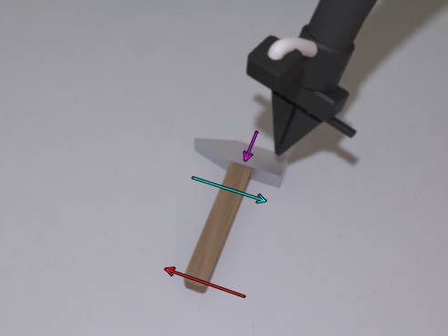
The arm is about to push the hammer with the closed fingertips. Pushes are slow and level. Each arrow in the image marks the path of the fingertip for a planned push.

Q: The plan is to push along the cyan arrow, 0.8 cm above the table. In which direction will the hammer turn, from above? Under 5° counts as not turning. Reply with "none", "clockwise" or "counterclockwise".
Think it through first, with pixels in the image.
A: The push goes from [193, 177] to [265, 200].
In the image, it goes mostly right.
The center of mass is at [245, 166].
The push's line passes below the center of mass.
Pushing right, below the center of mass, turns it counterclockwise.
Answer: counterclockwise
